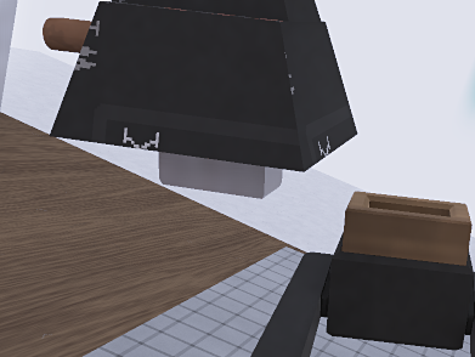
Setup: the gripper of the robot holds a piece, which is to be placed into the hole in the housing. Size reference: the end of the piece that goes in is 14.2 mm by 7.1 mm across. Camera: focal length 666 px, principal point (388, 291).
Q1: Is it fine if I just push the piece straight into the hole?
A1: No. Roll the piece 7 deg anticlockwise, as seen from its tail end. Move the piece 28.8 mm to the right and 28.7 mm further from the camera. Then push it straight in.
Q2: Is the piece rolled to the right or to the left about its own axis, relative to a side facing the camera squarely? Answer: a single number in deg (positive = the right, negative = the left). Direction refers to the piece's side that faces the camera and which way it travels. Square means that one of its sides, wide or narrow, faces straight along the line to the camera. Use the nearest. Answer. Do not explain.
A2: -23
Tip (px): (222, 185)
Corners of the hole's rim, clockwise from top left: (370, 196), (450, 205), (451, 215), (367, 206)
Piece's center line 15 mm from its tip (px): (222, 68)
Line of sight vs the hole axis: 77 deg
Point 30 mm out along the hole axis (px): (430, 29)
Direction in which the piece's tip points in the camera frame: [-0.10, 0.92, 0.39]
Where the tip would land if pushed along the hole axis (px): (221, 238)
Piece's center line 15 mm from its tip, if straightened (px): (224, 67)
